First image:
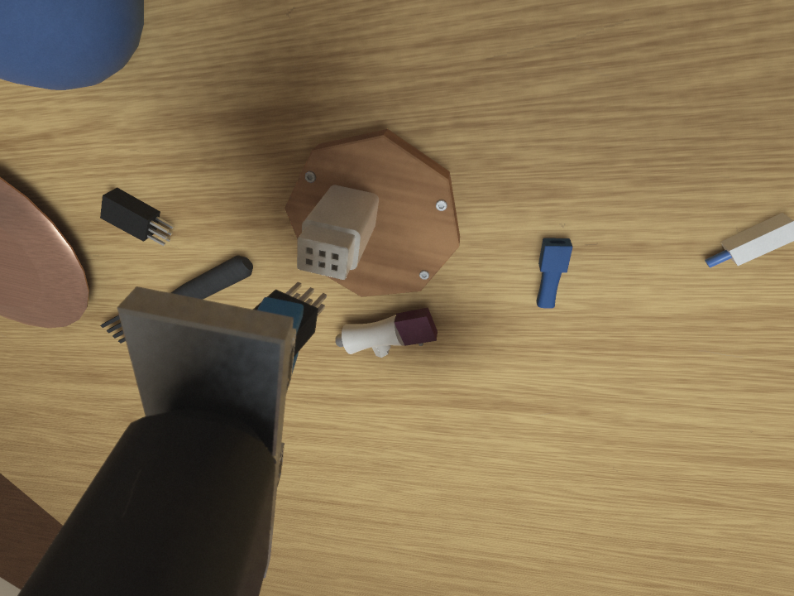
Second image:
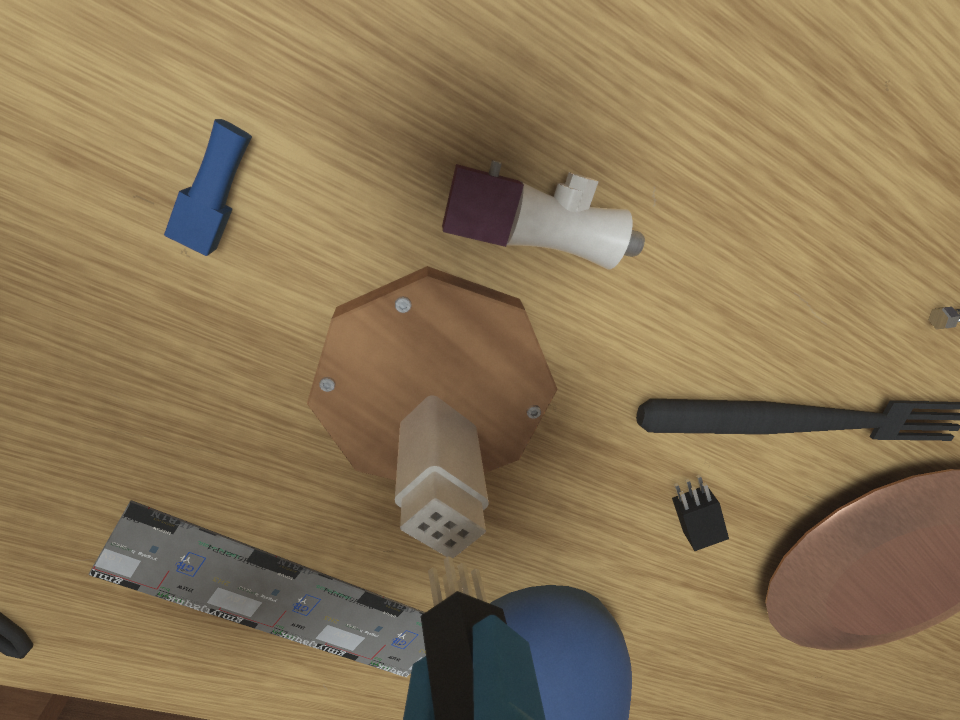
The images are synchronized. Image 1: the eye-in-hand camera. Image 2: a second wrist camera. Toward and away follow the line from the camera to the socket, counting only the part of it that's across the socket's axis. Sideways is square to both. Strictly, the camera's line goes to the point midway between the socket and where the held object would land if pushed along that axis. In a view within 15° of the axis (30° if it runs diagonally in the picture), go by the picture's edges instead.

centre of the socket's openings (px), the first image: [321, 259]
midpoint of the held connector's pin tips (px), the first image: [311, 295]
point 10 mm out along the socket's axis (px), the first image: [313, 273]
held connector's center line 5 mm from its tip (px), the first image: [304, 302]
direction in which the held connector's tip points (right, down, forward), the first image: [0.36, -0.52, 0.77]
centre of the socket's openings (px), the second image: [443, 531]
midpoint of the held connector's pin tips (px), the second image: [454, 570]
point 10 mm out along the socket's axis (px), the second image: [445, 561]
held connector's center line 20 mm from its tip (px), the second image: [472, 657]
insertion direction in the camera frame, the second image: [-0.08, -0.47, 0.88]
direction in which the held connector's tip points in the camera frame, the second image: [-0.22, -0.58, 0.78]
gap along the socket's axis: 16 mm
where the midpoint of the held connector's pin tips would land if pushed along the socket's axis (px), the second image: [450, 518]
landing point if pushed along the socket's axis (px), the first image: [325, 270]
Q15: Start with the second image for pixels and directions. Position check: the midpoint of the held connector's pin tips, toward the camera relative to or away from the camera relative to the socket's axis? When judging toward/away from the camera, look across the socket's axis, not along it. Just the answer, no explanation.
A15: toward
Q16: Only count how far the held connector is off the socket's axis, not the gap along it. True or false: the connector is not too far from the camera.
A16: True
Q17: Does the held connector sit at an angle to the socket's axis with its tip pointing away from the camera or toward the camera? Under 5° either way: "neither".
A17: toward
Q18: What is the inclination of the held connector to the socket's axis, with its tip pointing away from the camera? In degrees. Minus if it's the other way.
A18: -9
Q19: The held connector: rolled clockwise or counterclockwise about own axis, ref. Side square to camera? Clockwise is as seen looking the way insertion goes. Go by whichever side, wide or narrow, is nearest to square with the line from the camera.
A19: counterclockwise
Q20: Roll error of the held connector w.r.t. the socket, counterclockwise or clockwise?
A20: clockwise
